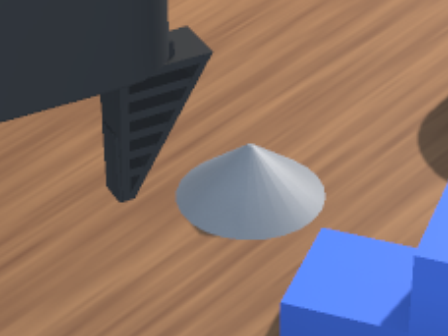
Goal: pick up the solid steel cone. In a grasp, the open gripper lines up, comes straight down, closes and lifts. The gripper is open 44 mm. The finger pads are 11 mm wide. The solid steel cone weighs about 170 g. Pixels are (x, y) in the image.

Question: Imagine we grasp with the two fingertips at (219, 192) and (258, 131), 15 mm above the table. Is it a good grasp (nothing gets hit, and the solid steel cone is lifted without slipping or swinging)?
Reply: No.
